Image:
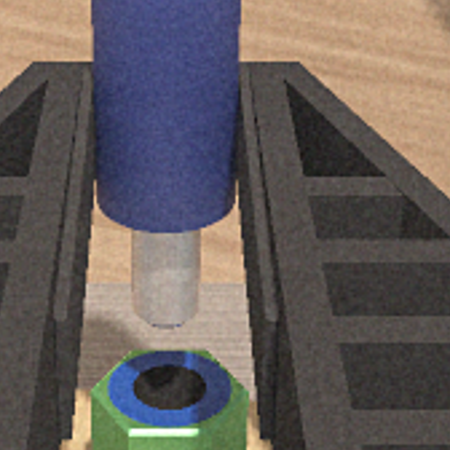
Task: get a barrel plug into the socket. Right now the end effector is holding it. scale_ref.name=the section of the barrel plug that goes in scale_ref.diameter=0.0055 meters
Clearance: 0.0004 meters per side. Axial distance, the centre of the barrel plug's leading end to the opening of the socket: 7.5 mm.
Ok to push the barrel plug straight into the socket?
Yes. It's lined up and straight, so guide it straight in.
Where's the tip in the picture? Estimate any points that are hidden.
(166, 314)
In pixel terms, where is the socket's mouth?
(169, 387)
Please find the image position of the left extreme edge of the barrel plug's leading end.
(142, 314)
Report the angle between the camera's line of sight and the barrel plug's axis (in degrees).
55.3°
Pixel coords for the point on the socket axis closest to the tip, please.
(169, 313)
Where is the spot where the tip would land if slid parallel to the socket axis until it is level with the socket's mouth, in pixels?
(166, 388)
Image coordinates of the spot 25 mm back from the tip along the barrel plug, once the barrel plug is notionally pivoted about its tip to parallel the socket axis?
(166, 29)
